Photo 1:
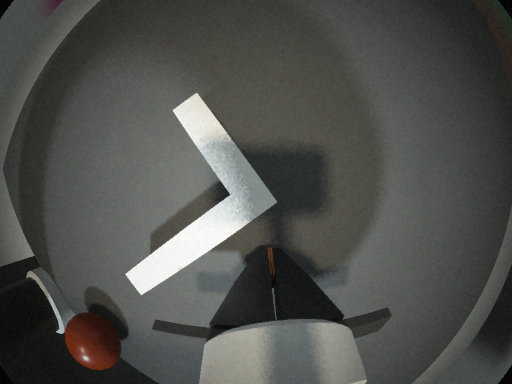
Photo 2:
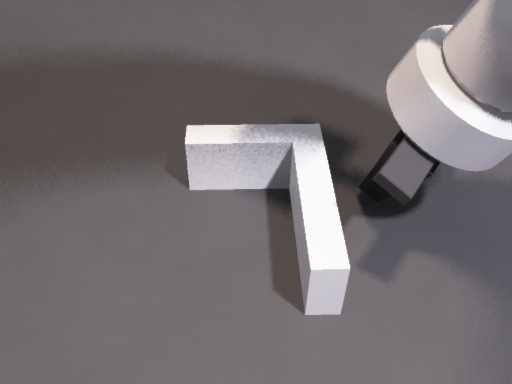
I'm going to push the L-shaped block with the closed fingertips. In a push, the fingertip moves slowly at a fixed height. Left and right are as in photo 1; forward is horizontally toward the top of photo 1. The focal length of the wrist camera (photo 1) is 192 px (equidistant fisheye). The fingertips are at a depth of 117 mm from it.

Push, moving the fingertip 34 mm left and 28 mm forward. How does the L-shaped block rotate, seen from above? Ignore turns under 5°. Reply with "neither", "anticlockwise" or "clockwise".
neither
